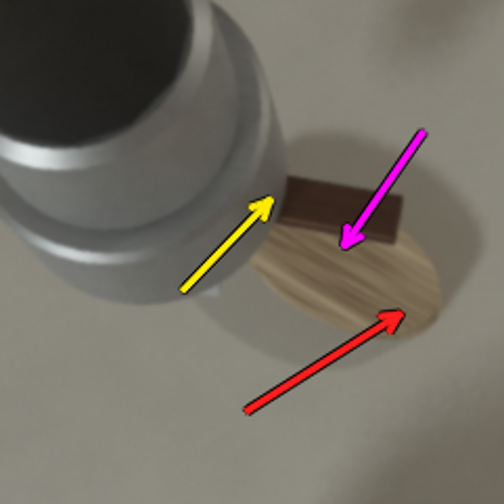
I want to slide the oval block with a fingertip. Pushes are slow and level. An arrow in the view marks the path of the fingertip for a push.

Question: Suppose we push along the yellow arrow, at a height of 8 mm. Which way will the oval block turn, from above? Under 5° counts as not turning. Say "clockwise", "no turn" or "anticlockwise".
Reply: clockwise
